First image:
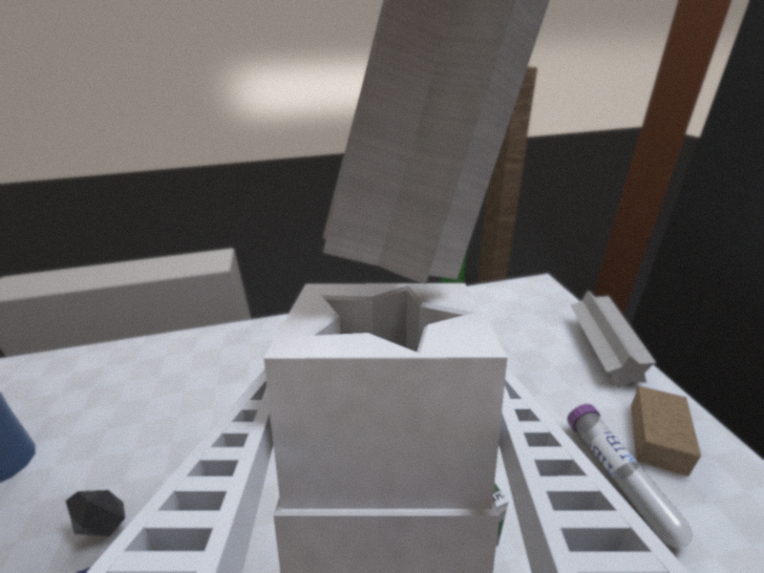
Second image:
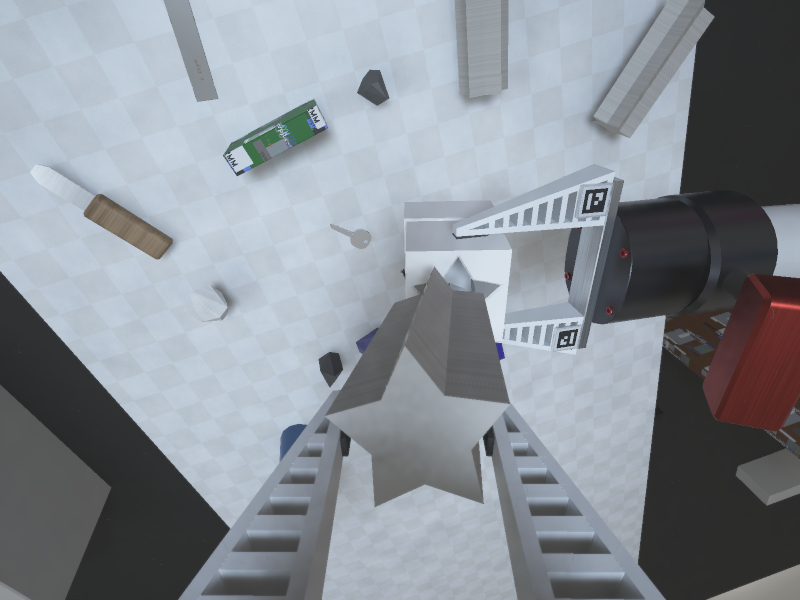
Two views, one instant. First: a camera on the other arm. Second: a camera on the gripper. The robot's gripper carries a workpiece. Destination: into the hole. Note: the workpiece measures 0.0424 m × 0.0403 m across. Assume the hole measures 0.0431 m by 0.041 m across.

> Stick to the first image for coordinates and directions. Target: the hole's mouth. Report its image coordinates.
[385, 312]
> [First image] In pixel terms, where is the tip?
[385, 260]
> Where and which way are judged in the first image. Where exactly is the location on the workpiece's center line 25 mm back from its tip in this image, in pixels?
[410, 172]
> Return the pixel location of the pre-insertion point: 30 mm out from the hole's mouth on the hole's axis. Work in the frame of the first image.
[384, 201]
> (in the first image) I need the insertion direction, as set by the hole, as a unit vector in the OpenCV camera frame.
[0.01, 0.95, 0.32]
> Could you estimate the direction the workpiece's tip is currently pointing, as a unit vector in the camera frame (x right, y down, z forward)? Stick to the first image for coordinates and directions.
[-0.28, 0.94, 0.21]
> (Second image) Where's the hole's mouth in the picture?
[456, 298]
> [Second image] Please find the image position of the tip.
[440, 311]
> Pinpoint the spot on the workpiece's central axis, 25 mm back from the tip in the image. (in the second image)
[437, 327]
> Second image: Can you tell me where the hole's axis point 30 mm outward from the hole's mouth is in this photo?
[462, 332]
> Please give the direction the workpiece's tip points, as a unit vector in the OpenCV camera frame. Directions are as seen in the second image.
[0.14, -0.23, 0.96]
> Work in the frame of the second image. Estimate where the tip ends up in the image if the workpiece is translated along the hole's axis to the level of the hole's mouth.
[438, 299]
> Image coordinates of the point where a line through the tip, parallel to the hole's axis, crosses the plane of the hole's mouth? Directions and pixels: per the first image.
[385, 301]
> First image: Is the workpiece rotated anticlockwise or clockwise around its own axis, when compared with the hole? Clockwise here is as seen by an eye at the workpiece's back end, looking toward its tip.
anticlockwise
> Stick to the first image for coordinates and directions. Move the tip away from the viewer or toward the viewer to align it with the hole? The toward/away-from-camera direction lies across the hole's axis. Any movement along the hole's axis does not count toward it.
toward
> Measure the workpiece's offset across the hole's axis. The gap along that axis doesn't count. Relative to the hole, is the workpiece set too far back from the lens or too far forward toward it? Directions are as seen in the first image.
Too far back from the lens, 9.1 mm.
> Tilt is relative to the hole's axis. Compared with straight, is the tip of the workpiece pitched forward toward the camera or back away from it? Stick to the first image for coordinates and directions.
The tip is pitched forward toward the camera.
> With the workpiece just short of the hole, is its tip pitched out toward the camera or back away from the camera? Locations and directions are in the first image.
Out toward the camera
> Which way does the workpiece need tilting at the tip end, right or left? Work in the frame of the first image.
Right
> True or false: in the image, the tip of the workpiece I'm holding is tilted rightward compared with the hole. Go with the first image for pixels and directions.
False
